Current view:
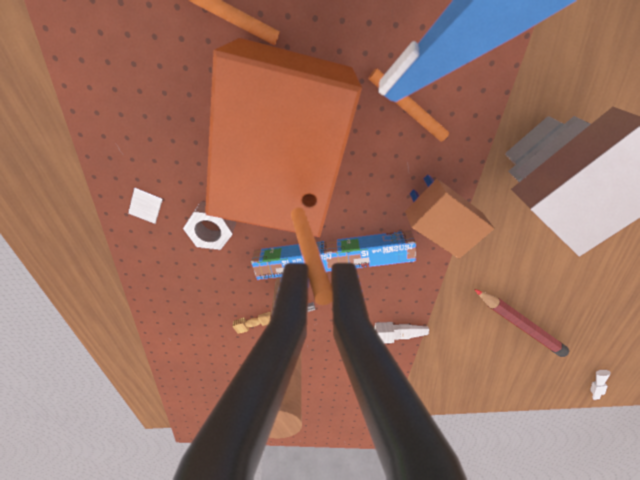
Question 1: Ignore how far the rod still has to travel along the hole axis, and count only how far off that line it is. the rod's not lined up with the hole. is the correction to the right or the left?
to the right

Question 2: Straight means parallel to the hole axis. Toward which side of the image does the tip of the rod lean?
Left
